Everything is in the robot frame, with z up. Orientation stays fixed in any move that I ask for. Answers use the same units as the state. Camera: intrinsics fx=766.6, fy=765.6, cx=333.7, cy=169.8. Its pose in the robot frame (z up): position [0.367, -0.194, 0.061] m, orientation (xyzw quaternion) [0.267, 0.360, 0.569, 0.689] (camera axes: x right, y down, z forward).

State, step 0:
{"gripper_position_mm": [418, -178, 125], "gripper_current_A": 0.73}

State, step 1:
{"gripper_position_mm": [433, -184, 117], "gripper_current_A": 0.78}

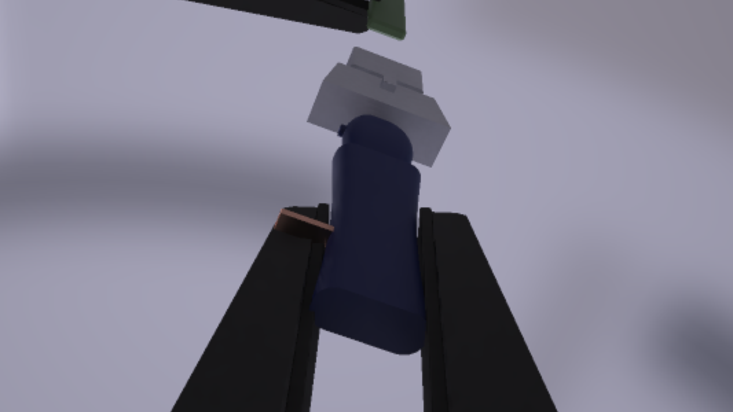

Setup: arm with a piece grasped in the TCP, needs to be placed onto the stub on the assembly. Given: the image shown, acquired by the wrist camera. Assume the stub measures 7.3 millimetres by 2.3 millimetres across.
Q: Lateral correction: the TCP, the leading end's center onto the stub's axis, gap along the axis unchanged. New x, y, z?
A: [433, -184, 115]
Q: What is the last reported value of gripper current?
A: 0.78 A
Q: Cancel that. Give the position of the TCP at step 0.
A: [418, -178, 125]
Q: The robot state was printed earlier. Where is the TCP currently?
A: [433, -184, 117]
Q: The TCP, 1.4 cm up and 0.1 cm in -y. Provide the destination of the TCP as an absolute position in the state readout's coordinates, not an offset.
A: [433, -185, 131]
